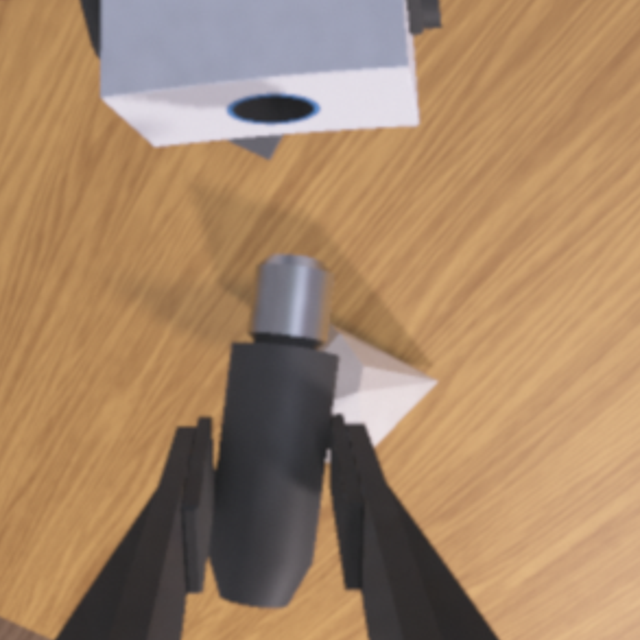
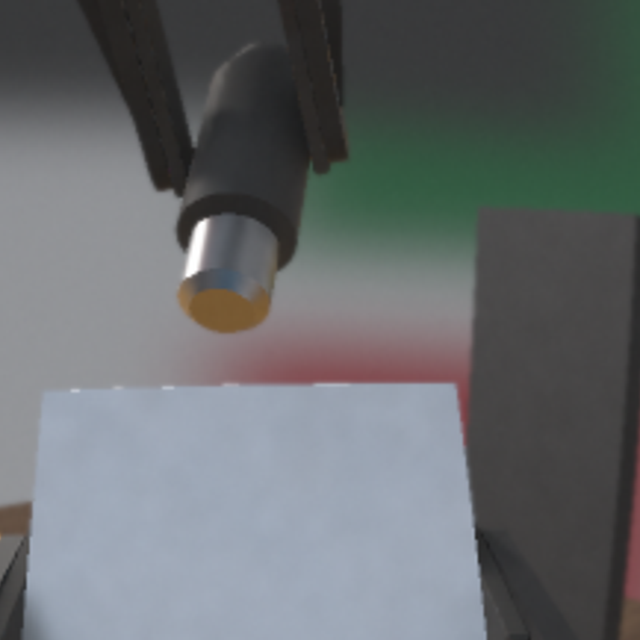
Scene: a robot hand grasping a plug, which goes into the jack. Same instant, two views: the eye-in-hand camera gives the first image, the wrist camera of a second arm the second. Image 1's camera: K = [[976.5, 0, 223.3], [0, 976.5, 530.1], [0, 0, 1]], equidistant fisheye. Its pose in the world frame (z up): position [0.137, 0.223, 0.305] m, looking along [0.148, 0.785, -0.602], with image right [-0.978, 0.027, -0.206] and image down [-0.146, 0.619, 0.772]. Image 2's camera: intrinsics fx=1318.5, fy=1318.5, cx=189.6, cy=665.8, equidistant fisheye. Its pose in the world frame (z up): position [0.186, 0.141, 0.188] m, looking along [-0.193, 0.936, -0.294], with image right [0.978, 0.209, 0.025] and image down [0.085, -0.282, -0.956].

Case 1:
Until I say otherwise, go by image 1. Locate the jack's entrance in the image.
[273, 109]

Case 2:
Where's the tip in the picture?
[296, 259]

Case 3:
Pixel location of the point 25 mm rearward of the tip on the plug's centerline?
[276, 421]

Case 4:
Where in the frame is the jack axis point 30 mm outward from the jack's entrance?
[279, 295]

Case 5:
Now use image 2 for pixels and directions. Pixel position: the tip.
[221, 311]

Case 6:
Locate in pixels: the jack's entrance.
[243, 454]

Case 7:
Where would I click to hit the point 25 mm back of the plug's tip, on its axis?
[246, 184]

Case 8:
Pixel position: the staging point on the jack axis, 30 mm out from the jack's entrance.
[240, 271]

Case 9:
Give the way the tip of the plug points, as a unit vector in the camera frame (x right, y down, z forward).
[-0.16, 0.88, -0.45]

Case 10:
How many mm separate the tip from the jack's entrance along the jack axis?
24.4 mm

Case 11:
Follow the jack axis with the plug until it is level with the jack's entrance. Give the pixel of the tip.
[222, 462]

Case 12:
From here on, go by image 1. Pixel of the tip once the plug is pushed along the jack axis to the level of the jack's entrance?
[291, 111]

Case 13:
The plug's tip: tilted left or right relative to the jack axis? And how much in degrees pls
right, 8.3°

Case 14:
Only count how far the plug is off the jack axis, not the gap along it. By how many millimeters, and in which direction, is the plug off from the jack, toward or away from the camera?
1.1 mm away from the camera

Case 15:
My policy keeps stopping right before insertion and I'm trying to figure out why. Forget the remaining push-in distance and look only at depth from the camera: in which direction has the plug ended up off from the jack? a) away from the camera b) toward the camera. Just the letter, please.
a

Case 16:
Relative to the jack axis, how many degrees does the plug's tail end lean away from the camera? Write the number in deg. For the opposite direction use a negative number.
1.8

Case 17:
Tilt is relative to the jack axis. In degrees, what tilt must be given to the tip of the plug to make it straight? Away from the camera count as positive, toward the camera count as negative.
+1.8°

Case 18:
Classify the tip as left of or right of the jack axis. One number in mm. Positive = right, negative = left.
2.8
